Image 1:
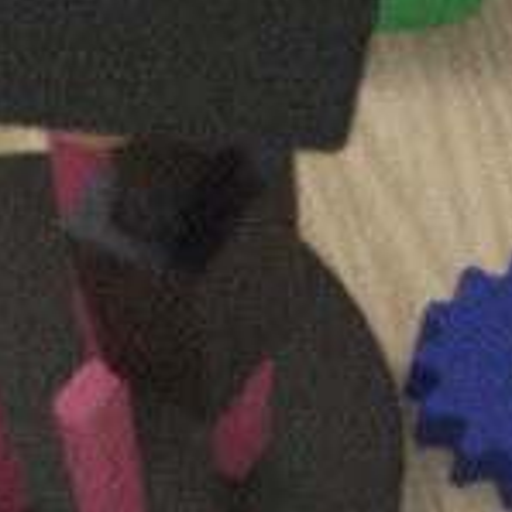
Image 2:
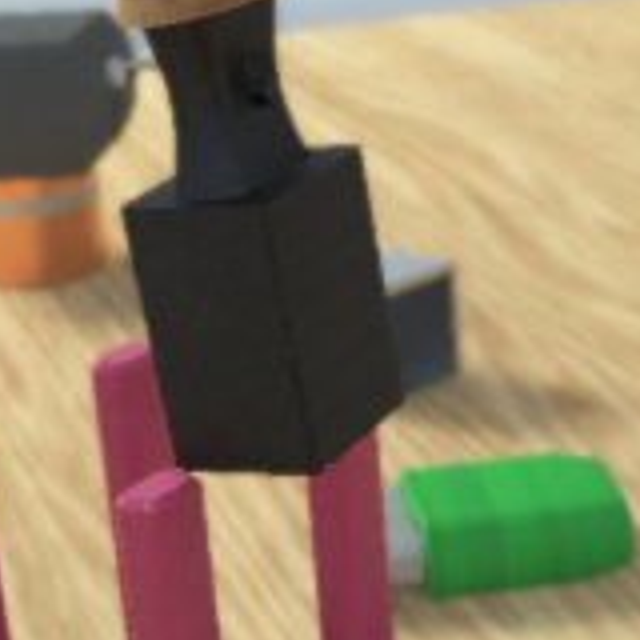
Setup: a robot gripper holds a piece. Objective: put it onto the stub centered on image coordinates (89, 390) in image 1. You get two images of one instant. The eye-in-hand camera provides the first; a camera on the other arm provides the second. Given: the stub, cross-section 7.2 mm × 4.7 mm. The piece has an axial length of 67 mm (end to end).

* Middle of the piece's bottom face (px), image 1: (204, 338)
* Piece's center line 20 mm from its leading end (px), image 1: (177, 188)
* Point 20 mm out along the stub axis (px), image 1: (63, 251)
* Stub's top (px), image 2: (158, 484)
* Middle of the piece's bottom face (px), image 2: (293, 437)
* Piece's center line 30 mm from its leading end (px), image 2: (216, 46)
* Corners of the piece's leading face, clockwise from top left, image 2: (172, 473), (270, 399), (410, 402), (318, 478)
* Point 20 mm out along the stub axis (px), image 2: (125, 223)
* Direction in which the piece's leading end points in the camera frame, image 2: [0.15, 0.88, 0.45]
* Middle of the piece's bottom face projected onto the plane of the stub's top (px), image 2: (294, 448)
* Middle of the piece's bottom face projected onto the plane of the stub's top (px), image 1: (204, 343)
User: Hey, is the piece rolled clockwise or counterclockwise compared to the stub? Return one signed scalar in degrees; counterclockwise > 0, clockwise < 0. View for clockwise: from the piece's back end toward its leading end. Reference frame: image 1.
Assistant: 3
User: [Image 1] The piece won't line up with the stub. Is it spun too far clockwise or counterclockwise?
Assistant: It's spun 3° too far counterclockwise.
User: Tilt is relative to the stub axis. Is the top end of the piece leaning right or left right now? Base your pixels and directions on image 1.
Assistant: Left
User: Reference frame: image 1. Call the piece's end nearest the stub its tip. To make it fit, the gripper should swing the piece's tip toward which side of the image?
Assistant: Left
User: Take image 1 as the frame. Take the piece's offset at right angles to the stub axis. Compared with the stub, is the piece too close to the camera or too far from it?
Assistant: Too far
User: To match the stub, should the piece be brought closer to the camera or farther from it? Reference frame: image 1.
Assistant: Closer
